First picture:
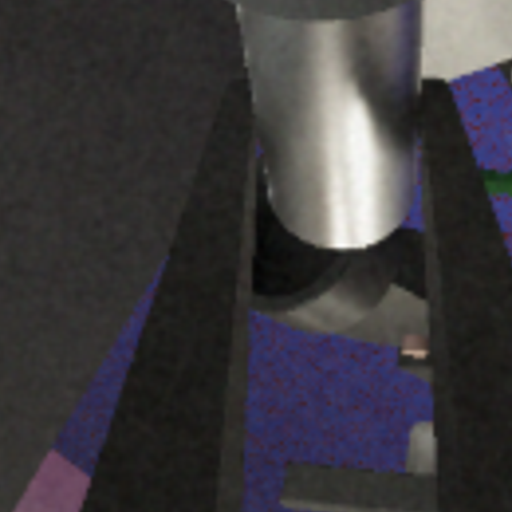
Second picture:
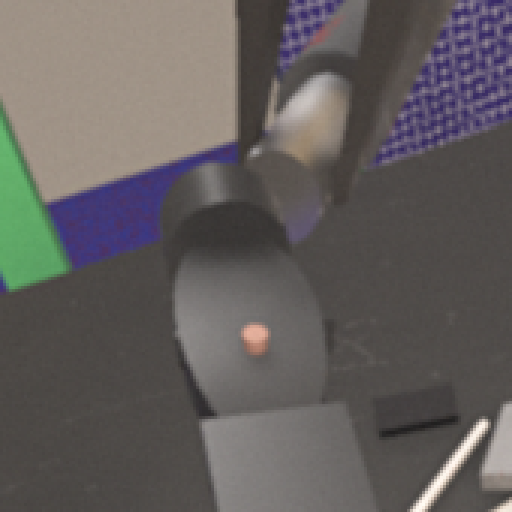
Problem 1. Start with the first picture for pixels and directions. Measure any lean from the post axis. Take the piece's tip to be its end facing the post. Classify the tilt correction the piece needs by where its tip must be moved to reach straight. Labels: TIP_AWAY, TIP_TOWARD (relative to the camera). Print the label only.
TIP_AWAY

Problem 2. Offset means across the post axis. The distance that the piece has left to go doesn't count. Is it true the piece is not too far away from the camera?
No

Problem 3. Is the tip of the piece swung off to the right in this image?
No.

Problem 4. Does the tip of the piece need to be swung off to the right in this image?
Yes.

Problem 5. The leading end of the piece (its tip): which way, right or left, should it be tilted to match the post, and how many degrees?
Right, 28°

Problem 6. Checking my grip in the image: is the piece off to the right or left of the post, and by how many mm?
Left, 6.4 mm
